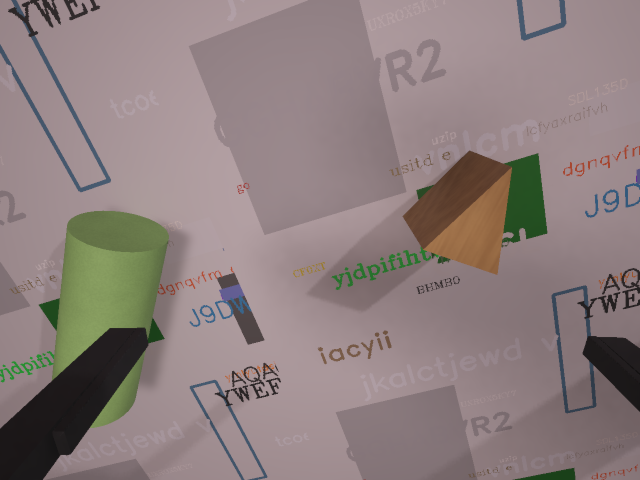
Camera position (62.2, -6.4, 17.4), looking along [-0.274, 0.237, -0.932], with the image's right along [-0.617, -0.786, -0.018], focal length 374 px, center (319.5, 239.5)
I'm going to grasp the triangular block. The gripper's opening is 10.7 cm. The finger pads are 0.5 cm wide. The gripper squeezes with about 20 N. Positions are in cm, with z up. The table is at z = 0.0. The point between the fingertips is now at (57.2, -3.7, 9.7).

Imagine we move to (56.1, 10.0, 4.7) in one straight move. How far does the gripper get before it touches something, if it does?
All the way

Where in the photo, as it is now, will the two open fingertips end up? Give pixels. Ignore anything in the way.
(14, 435) and (242, 440)

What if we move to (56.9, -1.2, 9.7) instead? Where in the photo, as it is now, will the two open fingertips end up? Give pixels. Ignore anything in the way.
(92, 389) and (498, 397)

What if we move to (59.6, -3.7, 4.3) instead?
(164, 203) and (460, 207)

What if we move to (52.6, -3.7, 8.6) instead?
(274, 413) and (624, 420)

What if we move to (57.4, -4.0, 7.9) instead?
(177, 286) and (551, 292)

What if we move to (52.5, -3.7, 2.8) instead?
(292, 313) and (529, 317)

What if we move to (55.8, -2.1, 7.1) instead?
(181, 340) and (504, 347)

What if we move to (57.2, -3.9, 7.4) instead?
(187, 284) and (542, 290)
